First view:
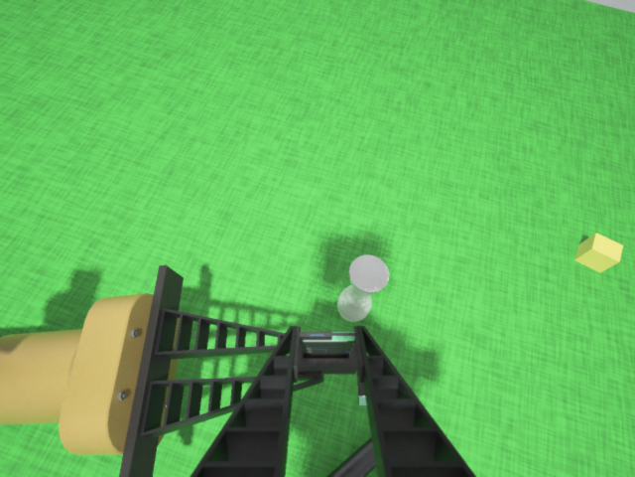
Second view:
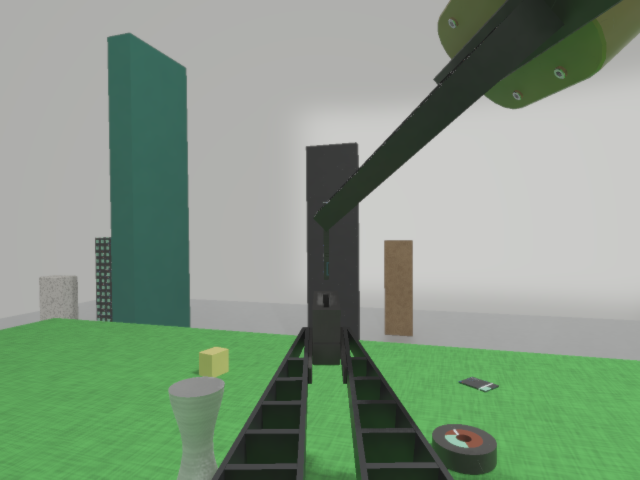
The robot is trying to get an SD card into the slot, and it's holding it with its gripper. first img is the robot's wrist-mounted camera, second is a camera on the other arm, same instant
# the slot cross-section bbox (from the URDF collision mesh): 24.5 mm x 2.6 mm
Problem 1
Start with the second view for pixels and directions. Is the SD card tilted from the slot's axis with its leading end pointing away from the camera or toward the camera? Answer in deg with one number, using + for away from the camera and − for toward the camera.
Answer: 0

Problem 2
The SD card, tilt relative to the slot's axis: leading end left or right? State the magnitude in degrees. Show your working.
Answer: Leading end at (326, 274)
30 mm back along its center line: (325, 206)
If it were straight, that would be at (325, 206)
The difference has a component of 0.0 px right
At about 2.28 px/mm, that's 0.0 / 2.28 = 0.0 mm
Its tail end leans asin(0.0 / 30) = 0° that way
=> 0 deg
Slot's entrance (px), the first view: (326, 355)
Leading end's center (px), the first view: (326, 350)
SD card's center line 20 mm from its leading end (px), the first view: (327, 340)
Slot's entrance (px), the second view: (326, 299)
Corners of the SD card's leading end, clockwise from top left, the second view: (323, 269), (328, 269), (328, 279), (323, 279)
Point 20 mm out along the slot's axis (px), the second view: (326, 255)
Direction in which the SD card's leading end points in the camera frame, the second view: [0.00, 0.99, 0.10]
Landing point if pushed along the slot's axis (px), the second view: (326, 299)
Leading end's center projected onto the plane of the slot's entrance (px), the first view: (326, 355)
